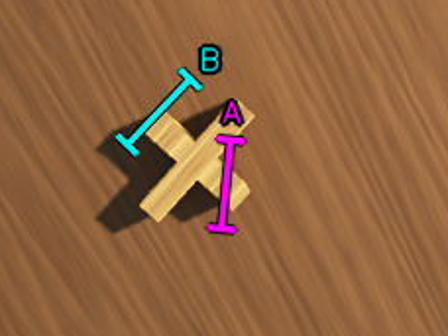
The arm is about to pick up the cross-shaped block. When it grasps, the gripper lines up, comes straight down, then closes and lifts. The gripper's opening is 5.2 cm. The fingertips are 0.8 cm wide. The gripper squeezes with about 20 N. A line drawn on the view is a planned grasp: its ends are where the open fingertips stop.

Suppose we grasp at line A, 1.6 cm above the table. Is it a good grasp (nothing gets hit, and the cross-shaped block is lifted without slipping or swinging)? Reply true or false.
false
